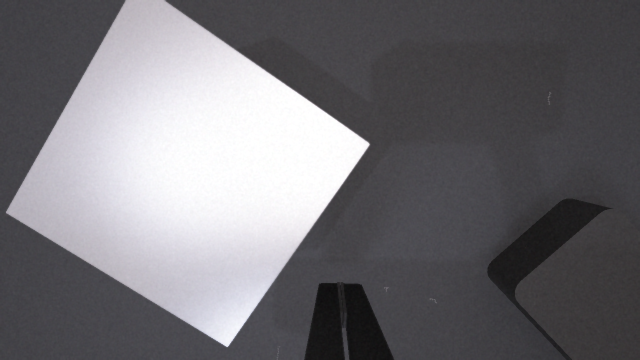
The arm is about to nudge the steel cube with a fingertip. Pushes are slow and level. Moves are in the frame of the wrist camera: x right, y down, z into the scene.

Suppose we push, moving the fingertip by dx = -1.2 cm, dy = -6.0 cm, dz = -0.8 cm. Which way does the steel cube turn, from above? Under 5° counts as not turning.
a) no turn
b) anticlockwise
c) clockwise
b

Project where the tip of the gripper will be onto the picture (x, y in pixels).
[307, 130]

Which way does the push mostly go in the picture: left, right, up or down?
up

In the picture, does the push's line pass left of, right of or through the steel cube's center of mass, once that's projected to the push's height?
Right of it

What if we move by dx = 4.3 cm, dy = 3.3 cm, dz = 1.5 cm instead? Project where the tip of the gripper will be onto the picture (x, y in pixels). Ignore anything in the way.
[436, 351]

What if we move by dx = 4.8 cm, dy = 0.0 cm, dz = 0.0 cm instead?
[463, 288]
